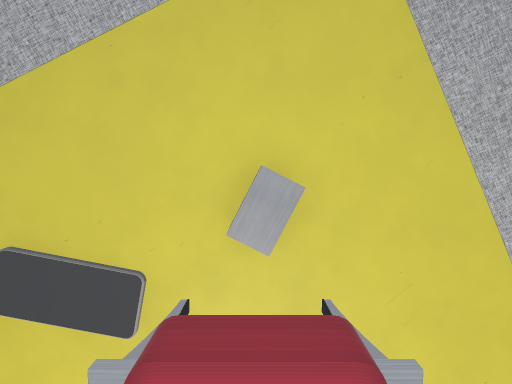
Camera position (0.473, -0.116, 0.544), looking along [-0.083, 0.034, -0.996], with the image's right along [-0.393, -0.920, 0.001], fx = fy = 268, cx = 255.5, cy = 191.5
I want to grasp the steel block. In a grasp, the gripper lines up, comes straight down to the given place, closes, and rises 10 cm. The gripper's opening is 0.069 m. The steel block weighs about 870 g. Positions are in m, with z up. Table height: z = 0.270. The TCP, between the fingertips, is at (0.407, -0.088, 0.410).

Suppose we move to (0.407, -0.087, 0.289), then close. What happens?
It slips out as the fingers close.
